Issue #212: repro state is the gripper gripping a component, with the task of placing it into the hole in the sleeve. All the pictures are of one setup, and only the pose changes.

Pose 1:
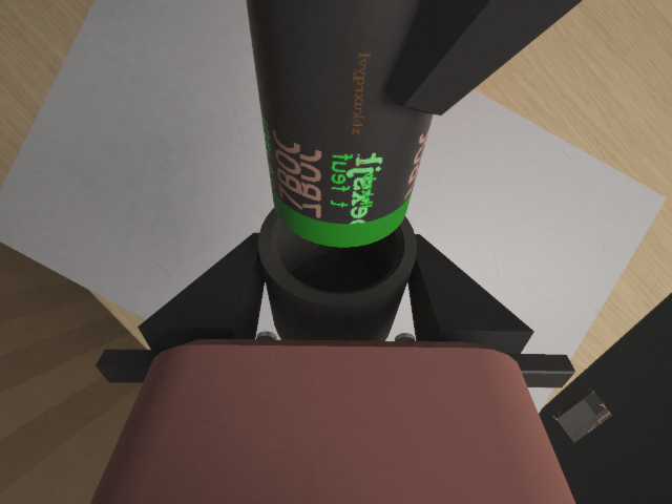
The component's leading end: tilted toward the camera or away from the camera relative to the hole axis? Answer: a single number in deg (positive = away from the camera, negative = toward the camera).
0
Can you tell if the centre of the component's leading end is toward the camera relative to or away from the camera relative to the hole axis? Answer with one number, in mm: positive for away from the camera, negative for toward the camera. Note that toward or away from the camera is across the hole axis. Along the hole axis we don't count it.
0
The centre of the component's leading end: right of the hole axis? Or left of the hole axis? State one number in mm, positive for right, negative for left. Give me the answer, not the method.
0
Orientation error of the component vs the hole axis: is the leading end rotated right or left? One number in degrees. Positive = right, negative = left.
0
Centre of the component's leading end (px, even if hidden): (340, 200)
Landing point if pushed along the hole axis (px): (338, 237)
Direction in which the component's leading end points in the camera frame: [-0.04, 0.62, 0.78]

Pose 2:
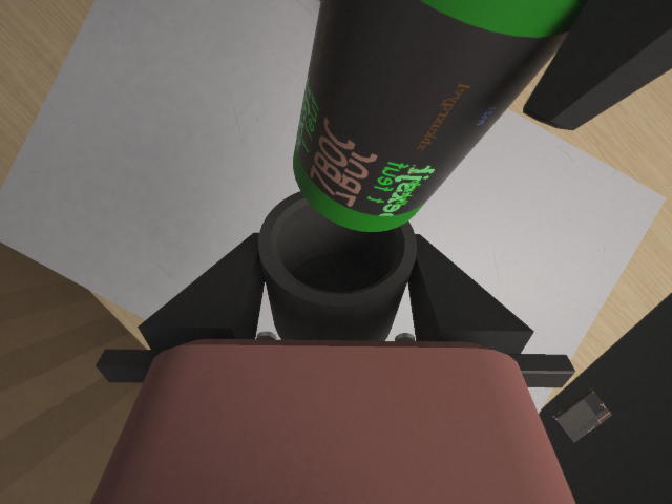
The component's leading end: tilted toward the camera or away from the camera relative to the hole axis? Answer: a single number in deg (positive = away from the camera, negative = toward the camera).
14
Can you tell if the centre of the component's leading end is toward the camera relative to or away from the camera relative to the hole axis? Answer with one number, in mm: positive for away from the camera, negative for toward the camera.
4
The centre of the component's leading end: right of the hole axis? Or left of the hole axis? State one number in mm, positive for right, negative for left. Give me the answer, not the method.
5
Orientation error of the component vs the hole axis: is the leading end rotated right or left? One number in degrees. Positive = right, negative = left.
-12
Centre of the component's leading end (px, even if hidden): (360, 173)
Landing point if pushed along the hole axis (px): (353, 229)
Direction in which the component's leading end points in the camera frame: [-0.22, 0.39, 0.89]

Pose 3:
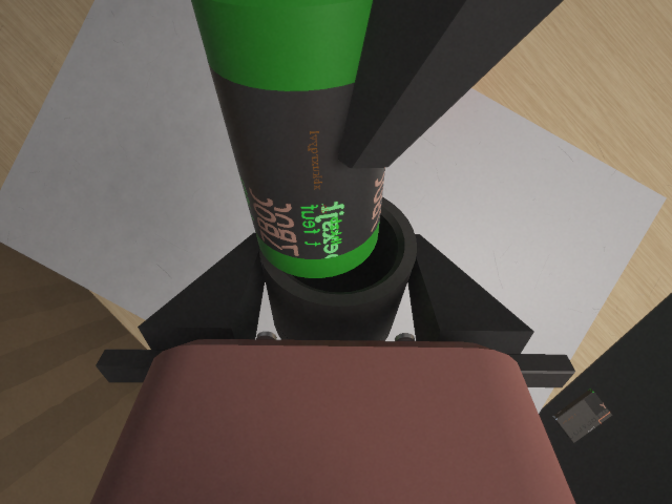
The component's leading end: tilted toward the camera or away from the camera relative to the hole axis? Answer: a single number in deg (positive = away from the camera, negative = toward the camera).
-1
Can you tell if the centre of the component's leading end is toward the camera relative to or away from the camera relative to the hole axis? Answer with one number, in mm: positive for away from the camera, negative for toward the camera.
0
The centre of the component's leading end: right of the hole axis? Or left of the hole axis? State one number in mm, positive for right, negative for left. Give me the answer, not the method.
-7
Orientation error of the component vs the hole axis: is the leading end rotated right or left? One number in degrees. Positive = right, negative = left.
3
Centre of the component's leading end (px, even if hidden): (318, 233)
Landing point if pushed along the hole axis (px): (318, 235)
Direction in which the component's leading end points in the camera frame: [0.02, 0.64, 0.77]

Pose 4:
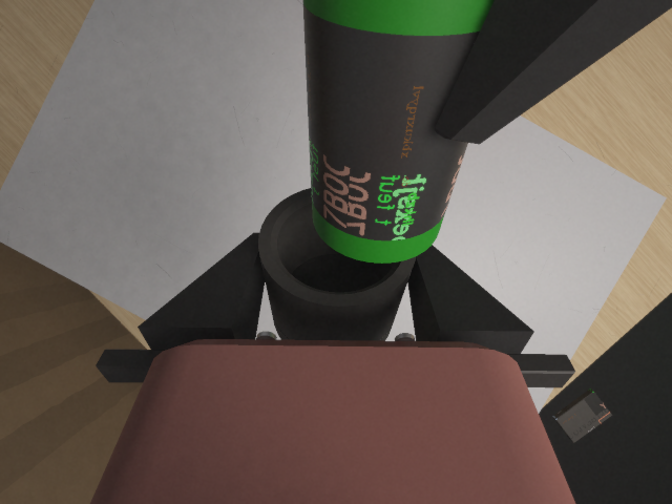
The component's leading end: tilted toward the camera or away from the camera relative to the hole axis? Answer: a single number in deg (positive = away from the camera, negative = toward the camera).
-3
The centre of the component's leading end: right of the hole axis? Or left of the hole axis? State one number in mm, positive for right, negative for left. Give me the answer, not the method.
12
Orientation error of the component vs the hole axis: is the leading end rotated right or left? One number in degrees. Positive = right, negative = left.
2
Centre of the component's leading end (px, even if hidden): (375, 219)
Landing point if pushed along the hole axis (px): (371, 239)
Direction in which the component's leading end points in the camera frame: [-0.02, 0.67, 0.74]

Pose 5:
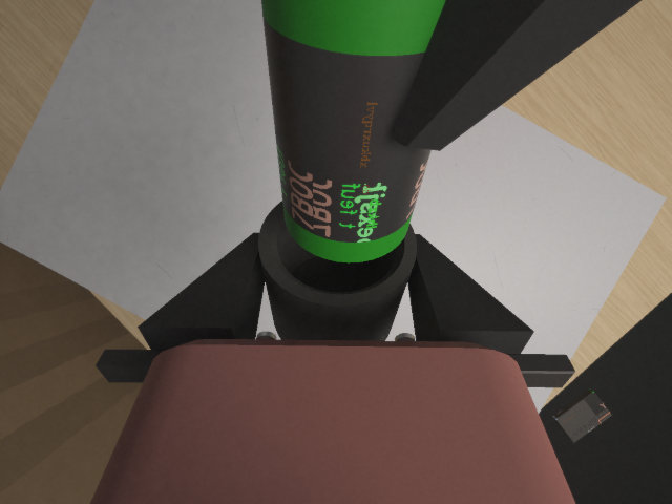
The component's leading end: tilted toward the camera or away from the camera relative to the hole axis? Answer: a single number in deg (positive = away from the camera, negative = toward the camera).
0
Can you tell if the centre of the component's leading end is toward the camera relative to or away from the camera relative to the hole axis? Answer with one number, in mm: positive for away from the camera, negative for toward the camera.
2
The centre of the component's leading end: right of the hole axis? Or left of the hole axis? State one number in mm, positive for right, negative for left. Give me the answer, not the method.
2
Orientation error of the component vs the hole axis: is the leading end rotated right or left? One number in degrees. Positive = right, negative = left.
0
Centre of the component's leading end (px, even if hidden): (346, 217)
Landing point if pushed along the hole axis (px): (345, 233)
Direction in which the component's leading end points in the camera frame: [-0.04, 0.62, 0.78]

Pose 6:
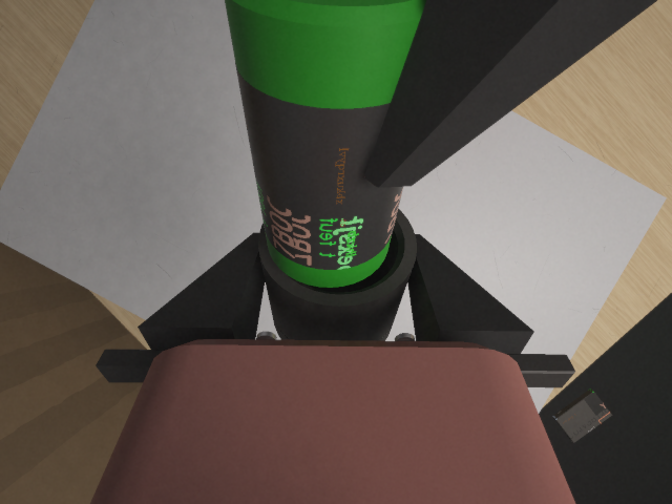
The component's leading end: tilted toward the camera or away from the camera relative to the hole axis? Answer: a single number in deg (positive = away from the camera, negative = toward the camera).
0
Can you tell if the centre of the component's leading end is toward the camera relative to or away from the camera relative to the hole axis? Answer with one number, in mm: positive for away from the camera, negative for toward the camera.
-2
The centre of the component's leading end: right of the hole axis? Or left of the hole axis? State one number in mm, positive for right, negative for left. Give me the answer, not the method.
-3
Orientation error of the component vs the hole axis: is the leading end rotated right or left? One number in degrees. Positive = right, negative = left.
0
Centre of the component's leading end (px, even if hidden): (328, 240)
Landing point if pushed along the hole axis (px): (328, 241)
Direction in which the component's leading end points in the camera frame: [-0.04, 0.62, 0.78]

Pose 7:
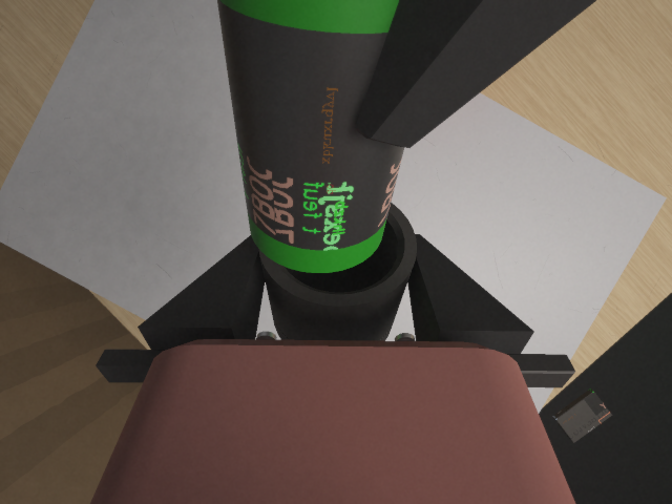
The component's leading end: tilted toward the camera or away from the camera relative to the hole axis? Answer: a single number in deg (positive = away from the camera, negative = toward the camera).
-4
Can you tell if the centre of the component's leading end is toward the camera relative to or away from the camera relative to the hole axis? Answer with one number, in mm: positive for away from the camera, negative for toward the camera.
-6
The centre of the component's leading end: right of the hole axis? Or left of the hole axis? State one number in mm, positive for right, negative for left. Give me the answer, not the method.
-7
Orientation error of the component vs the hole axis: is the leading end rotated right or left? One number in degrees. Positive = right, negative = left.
-2
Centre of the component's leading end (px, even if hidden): (317, 225)
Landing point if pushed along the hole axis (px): (317, 249)
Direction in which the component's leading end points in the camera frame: [-0.08, 0.67, 0.74]

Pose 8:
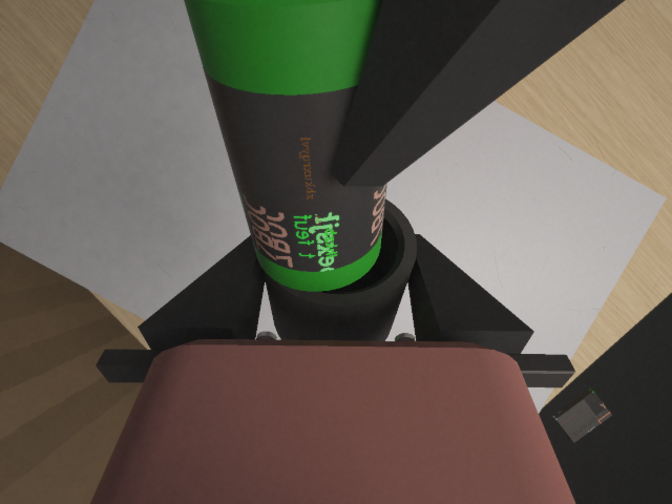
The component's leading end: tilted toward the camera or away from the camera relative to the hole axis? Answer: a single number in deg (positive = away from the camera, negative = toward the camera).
-3
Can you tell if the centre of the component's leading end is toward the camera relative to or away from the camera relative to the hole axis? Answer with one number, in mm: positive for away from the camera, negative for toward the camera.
-5
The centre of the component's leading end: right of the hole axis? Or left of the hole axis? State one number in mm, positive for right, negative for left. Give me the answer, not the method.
-6
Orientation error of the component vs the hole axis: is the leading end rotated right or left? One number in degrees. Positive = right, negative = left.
4
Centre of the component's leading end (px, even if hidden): (318, 245)
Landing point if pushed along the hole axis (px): (318, 248)
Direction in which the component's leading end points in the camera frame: [0.02, 0.67, 0.74]
